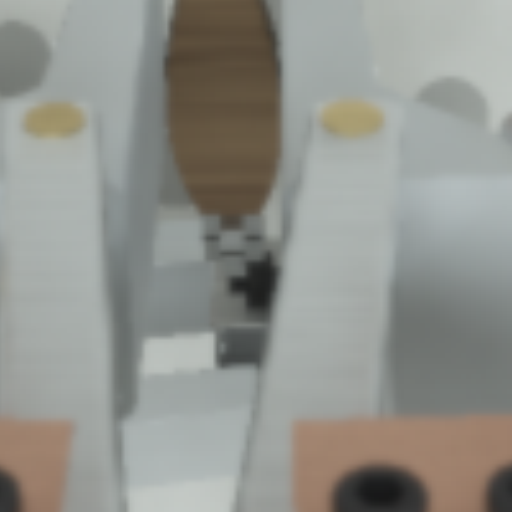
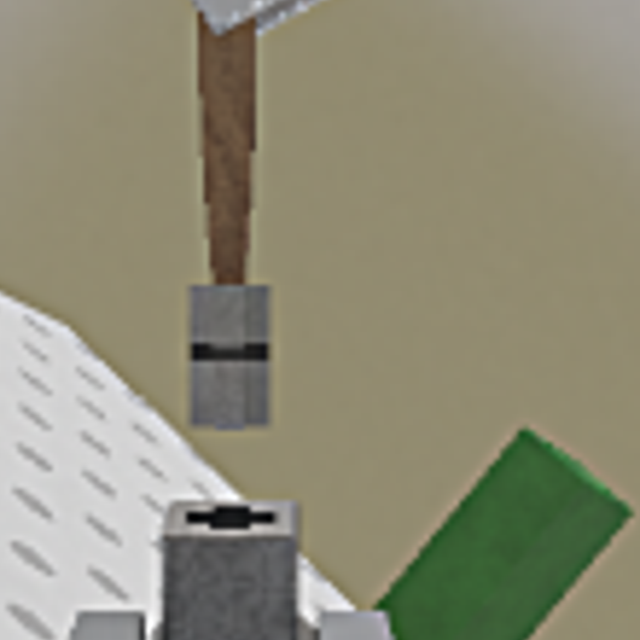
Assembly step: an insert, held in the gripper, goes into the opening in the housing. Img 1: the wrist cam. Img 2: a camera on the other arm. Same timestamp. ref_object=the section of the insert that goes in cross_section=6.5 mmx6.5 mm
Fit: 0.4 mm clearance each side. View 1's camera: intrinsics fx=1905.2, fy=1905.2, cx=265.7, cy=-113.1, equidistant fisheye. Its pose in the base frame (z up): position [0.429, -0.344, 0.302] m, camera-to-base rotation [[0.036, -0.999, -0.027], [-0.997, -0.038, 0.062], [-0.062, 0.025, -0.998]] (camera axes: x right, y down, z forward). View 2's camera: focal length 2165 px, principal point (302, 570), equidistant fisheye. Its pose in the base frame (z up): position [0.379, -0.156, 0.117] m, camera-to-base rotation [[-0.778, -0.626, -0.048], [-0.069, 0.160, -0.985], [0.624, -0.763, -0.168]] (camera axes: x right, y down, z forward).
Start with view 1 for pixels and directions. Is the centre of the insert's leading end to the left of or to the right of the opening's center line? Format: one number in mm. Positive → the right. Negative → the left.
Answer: -1

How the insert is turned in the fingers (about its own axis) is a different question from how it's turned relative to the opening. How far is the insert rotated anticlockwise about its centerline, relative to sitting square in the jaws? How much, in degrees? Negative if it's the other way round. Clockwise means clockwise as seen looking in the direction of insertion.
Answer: 0.0

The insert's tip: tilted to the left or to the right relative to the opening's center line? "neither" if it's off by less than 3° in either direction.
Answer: Left

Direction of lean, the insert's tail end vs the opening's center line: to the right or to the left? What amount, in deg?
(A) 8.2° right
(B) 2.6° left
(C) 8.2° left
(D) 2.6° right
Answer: A

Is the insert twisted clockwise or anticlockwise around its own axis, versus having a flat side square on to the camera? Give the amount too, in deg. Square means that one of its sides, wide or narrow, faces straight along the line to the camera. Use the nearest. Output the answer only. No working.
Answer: 3.5° clockwise

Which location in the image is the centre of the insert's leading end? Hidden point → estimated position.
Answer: (234, 252)

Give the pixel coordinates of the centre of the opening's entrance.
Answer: (258, 280)

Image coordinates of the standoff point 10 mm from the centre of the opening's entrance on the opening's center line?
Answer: (243, 242)

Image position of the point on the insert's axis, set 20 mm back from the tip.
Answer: (228, 166)

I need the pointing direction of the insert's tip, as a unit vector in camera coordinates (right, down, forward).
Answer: [0.01, 0.61, 0.79]

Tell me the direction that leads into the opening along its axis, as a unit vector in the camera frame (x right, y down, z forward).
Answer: [0.16, 0.60, 0.78]

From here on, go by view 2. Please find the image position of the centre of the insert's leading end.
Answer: (230, 427)

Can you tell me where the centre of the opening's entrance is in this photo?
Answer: (230, 517)

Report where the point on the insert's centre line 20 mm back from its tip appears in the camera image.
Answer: (228, 179)

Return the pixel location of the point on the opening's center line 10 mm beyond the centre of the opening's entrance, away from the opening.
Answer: (229, 398)

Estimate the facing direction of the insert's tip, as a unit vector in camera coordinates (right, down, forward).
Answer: [0.01, 0.99, 0.15]

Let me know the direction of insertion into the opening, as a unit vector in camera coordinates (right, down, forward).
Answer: [0.00, 0.96, 0.29]

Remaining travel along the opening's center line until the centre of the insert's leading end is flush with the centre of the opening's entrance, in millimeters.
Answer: 8 mm

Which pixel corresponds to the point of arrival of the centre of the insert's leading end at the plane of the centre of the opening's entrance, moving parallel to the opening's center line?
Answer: (231, 522)

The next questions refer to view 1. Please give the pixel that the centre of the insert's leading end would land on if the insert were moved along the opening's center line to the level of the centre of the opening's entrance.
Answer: (246, 282)
